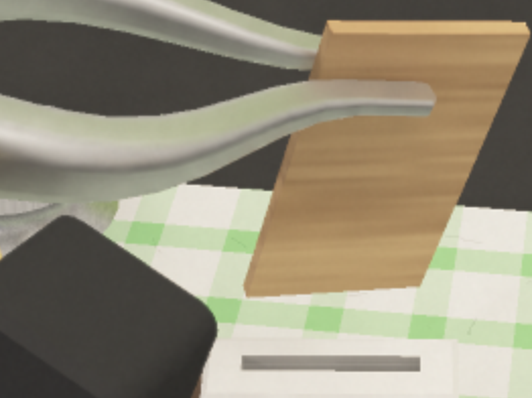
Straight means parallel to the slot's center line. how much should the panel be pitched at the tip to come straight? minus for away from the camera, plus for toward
-3°
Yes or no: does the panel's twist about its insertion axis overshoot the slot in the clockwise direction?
No
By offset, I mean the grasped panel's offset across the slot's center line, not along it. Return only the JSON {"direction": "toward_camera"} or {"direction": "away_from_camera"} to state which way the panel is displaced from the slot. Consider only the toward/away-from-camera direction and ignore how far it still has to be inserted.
{"direction": "away_from_camera"}
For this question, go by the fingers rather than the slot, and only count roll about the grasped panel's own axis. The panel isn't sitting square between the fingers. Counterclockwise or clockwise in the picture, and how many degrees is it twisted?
Clockwise, 7°
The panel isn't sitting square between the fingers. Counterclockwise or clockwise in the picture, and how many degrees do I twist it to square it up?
Counterclockwise, 7°
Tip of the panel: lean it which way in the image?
Right
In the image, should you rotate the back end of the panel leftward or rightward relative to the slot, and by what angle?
Leftward, 16°
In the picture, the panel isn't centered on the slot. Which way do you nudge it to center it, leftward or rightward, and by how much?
Leftward, 1.6 mm
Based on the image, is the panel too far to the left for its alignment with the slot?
No
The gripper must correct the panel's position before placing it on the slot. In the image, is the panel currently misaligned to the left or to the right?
To the right
